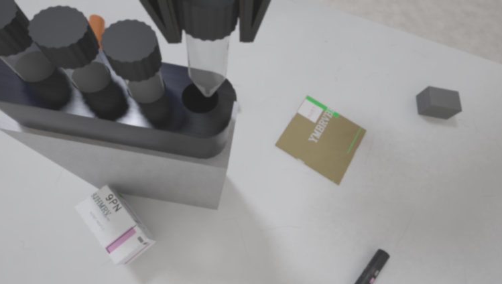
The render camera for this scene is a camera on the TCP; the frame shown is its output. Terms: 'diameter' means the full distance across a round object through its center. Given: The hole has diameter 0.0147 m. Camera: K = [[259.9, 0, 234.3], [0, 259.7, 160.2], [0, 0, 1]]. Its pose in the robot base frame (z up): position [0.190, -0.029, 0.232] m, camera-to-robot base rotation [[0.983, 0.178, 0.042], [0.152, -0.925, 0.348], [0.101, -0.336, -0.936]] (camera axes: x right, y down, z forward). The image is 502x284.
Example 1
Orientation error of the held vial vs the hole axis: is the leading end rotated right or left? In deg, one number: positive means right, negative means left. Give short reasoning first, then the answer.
Leading end at [207, 93]
30 mm back along its center line: [207, 29]
If it were straight, that would be at [208, 34]
The difference has a component of 0.2 px left
At about 3.42 px/mm, that's 0.2 / 3.42 = 0.1 mm
Its top leans asin(0.1 / 30) = 0° that way
Answer: 0
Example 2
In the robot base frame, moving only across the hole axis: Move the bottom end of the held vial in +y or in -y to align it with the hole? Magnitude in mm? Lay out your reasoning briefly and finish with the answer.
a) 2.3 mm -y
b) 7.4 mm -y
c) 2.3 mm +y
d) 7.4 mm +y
Move right ≈ -3.1 mm, along [0.98, 0.21, 0.00]
Move away from the camera ≈ -1.7 mm, along [-0.21, 0.98, 0.00]
y: -3.1 × 0.21 + -1.7 × 0.98 = -2.3 mm
Answer: a
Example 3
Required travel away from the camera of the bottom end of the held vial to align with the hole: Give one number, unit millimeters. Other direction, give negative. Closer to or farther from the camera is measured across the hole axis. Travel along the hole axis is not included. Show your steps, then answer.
Leading end at [207, 93], hole at [200, 97]
Gap along the axis ≈ 0.2 mm
Pushed straight in, it lands at [207, 93]
Its miss has a component of 3.6 px away from the camera
Scale that way ≈ 2.14 px/mm
Offset = 3.6 / 2.14 = 1.7 mm
Answer: -1.7
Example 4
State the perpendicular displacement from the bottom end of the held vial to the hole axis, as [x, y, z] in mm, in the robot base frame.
[-2.6, -2.3, 0.0]
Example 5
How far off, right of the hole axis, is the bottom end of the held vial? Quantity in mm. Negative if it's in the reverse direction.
+3.1
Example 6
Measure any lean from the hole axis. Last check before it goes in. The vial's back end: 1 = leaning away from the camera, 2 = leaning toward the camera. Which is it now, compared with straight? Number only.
1
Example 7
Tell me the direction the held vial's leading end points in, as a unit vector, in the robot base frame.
[0.01, -0.06, -1.00]
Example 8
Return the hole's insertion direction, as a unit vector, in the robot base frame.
[0.00, 0.00, -1.00]
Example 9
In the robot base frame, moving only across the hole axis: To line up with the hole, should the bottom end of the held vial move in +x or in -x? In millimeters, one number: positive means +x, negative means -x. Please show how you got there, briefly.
Move right ≈ -3.1 mm, along [0.98, 0.21, 0.00]
Move away from the camera ≈ -1.7 mm, along [-0.21, 0.98, 0.00]
x: -3.1 × 0.98 + -1.7 × -0.21 = -2.7 mm
Answer: -2.7
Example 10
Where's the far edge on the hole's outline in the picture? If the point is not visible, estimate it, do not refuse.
[200, 81]
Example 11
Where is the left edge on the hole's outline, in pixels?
[181, 97]
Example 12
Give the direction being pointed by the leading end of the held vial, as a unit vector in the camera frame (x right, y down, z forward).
[-0.10, 0.39, 0.92]
